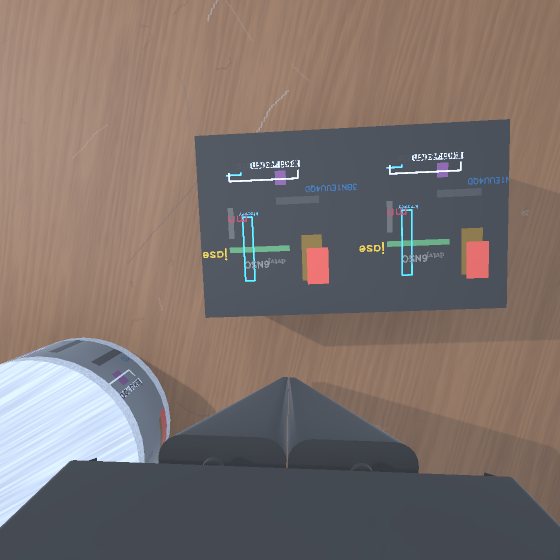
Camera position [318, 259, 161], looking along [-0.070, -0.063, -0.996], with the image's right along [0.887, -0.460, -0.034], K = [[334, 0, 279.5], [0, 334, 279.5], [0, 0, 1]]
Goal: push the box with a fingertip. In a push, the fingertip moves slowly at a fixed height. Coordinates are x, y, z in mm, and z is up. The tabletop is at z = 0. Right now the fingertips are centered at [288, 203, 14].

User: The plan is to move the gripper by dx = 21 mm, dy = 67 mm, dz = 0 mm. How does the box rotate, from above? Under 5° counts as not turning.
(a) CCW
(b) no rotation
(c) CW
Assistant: c
